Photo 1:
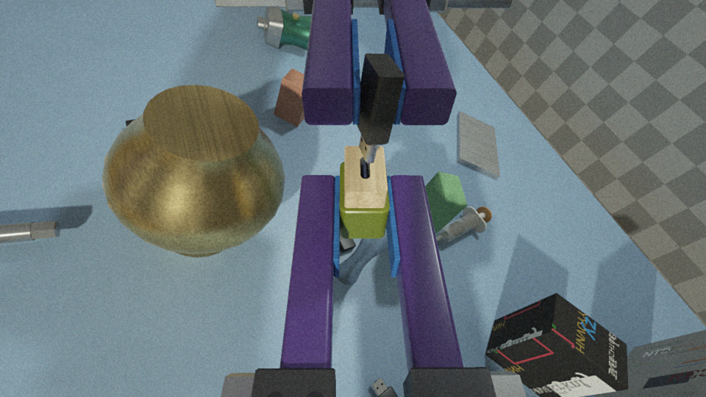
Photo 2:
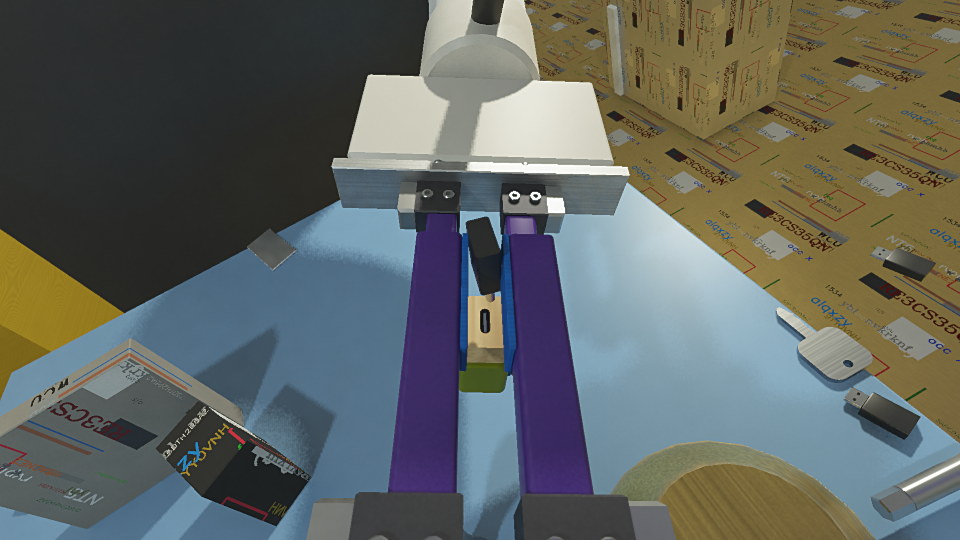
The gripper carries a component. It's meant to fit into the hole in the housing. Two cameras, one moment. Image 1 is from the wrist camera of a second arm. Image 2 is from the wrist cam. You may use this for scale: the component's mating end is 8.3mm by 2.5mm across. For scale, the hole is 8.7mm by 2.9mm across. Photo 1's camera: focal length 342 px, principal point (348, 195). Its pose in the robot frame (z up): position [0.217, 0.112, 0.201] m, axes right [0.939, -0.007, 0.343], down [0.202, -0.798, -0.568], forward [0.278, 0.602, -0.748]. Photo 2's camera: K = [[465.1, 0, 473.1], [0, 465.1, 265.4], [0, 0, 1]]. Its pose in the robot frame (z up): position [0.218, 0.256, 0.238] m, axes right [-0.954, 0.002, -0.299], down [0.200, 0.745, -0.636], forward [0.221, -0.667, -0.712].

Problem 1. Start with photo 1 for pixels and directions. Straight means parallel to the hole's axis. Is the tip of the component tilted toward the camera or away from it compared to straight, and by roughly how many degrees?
Toward the camera, 9°
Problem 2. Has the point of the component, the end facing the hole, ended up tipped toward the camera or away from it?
Toward the camera
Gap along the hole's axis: 9.5 mm
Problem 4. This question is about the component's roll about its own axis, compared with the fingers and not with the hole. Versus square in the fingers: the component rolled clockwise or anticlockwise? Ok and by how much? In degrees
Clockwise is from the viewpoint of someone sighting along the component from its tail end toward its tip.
14° anticlockwise
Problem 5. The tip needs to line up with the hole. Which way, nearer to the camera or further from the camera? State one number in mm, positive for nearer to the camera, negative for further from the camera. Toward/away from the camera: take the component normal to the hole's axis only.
-3.7
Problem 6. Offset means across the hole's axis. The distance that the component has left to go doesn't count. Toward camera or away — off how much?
3.7 mm toward the camera.
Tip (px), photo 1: (366, 154)
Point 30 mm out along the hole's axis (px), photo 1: (371, 78)
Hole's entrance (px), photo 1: (365, 167)
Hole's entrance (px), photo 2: (485, 320)
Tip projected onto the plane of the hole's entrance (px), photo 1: (364, 177)
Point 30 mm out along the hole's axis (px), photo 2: (492, 247)
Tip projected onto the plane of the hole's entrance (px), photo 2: (485, 310)
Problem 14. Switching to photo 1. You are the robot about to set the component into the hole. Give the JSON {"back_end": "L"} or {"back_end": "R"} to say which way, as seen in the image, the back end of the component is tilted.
{"back_end": "R"}
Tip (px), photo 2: (487, 290)
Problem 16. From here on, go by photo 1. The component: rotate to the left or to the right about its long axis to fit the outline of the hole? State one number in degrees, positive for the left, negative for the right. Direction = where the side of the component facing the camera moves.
14
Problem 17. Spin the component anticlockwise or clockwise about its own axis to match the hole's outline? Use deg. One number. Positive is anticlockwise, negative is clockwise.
-14
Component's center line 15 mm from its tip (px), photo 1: (376, 103)
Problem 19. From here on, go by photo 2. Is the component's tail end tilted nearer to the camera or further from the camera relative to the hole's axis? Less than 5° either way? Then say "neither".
Nearer
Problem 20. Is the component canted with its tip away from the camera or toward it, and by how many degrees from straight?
Tip away from the camera, 9°
